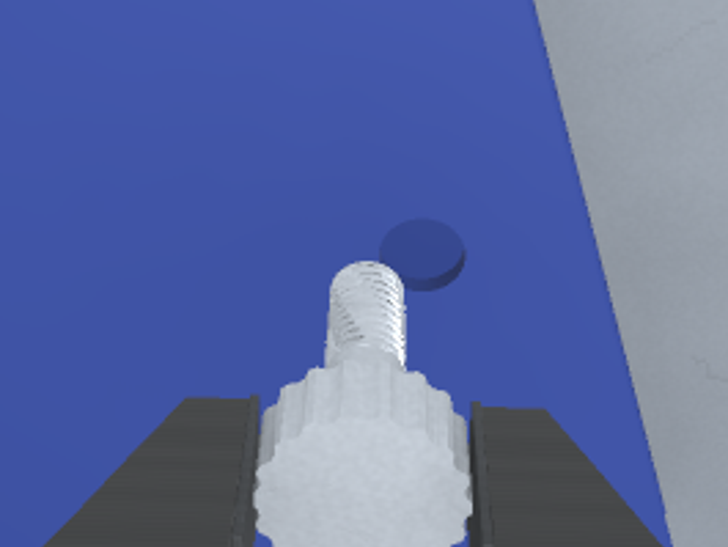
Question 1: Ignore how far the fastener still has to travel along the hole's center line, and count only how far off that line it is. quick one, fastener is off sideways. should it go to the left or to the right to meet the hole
to the right
